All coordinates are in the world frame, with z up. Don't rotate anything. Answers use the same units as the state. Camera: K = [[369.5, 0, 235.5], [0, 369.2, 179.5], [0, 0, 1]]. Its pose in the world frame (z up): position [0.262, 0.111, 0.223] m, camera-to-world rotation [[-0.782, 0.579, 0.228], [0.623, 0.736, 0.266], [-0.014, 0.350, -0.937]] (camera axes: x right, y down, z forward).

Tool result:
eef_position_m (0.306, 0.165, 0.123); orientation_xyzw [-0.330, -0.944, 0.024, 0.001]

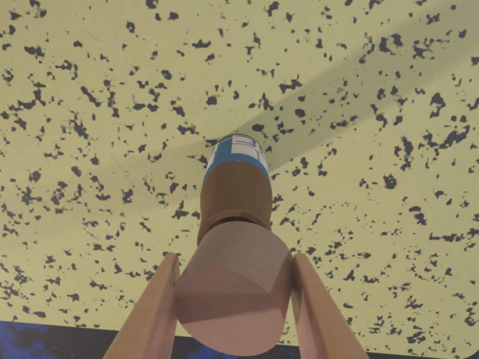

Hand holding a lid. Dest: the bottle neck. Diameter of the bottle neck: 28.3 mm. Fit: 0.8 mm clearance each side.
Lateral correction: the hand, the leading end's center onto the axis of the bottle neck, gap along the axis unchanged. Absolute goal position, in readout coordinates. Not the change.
(0.309, 0.163, 0.123)

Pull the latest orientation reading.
[-0.330, -0.944, 0.024, 0.001]
